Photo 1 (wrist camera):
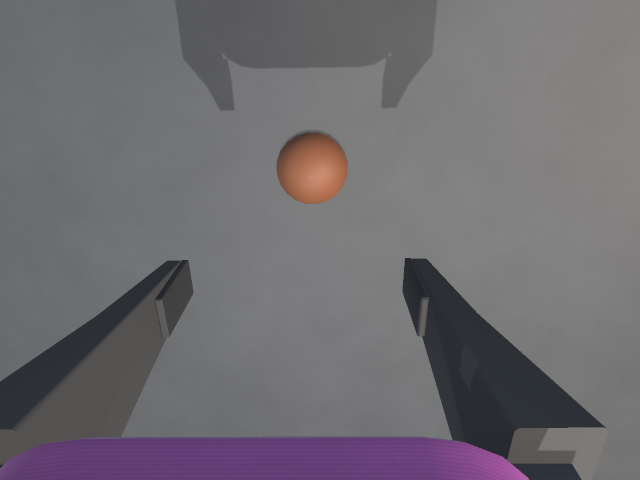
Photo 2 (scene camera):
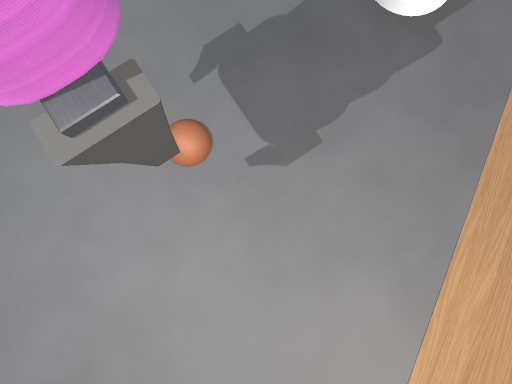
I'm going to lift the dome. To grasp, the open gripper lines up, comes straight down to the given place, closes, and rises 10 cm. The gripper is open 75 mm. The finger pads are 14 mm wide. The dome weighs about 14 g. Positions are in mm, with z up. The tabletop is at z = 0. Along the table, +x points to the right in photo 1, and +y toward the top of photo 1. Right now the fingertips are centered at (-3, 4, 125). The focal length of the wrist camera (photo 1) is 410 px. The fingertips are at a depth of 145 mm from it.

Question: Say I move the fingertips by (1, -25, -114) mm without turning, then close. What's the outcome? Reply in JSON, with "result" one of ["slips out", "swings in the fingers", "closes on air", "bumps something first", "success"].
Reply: {"result": "closes on air"}
